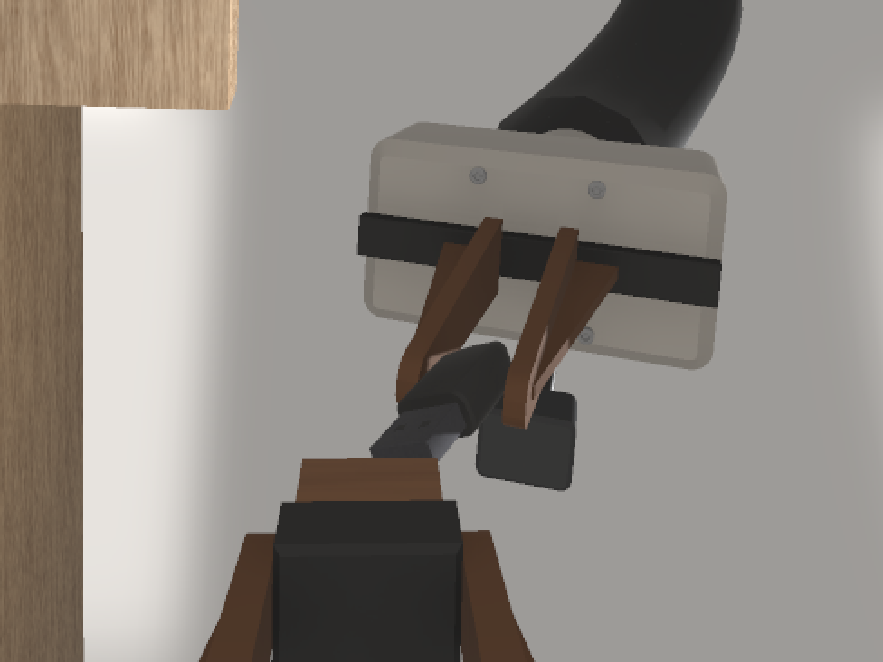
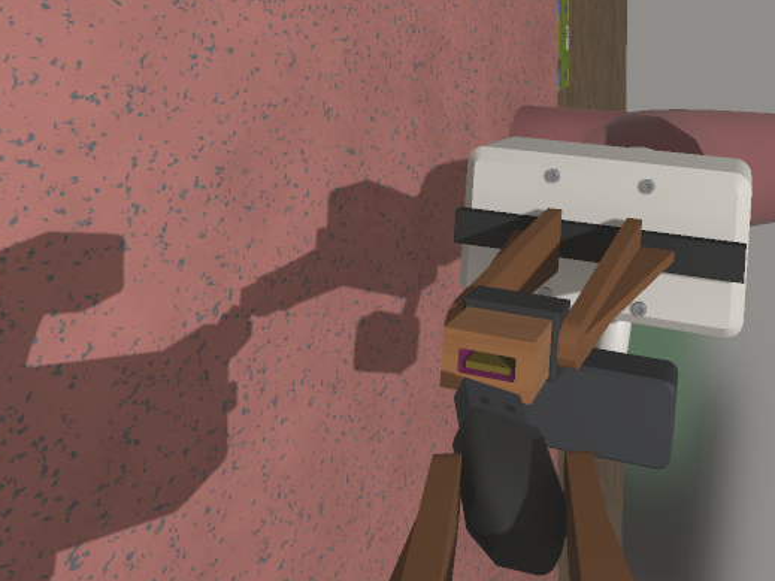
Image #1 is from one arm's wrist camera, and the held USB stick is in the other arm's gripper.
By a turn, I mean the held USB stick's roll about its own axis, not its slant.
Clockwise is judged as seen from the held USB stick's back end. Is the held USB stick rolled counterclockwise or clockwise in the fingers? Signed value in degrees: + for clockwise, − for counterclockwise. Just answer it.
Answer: 27.0
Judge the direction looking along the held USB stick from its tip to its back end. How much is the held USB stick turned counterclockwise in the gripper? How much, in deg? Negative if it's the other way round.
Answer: 27.0
